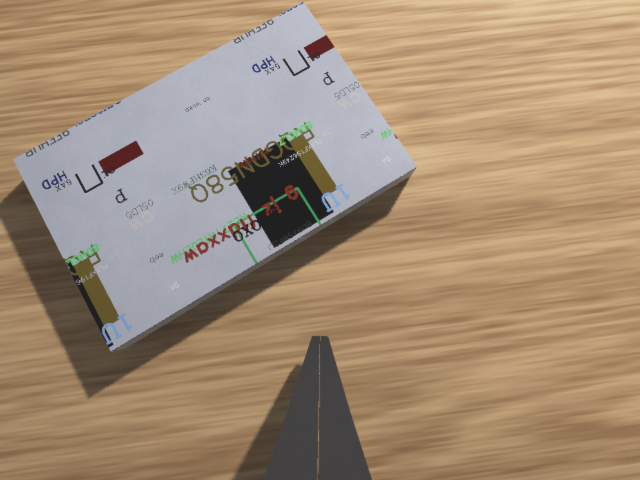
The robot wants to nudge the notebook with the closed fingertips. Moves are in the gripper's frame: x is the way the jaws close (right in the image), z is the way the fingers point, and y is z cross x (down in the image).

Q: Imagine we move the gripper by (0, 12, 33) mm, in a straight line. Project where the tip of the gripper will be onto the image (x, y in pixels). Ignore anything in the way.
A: (320, 334)

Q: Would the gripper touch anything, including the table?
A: Yes

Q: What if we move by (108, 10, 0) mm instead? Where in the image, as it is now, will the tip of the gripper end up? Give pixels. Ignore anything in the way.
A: (568, 367)
